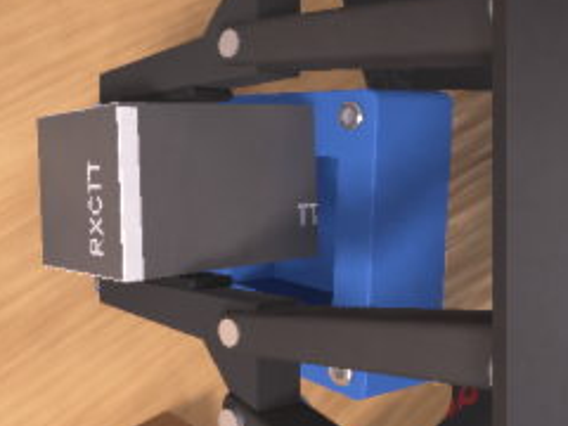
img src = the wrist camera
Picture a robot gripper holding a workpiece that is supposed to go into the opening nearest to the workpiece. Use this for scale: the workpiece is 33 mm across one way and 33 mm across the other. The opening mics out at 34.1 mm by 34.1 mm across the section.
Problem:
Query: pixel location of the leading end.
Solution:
(262, 181)
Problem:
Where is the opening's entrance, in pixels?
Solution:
(278, 226)
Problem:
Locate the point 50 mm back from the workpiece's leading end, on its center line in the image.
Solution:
(81, 191)
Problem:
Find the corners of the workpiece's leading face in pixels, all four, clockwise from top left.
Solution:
(214, 117), (314, 105), (319, 256), (219, 245)
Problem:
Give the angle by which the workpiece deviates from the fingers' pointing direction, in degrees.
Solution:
90 degrees
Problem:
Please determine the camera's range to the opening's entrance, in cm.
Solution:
17.7 cm
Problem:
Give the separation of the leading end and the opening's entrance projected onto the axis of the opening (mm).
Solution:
2.2 mm
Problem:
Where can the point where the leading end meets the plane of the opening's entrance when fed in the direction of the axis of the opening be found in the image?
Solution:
(269, 181)
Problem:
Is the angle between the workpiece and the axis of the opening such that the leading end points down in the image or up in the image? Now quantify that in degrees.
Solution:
0 degrees
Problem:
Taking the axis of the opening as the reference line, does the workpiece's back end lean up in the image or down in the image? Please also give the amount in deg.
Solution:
0 degrees
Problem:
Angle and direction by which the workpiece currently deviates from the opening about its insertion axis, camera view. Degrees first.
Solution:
5° counterclockwise
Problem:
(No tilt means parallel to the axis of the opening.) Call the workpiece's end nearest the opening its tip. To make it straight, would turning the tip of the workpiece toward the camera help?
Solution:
Yes
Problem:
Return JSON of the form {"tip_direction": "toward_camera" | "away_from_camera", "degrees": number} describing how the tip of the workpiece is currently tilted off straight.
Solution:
{"tip_direction": "away_from_camera", "degrees": 2}
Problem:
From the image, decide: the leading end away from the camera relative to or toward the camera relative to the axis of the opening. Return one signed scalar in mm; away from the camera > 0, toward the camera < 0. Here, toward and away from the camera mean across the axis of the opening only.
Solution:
+1.9
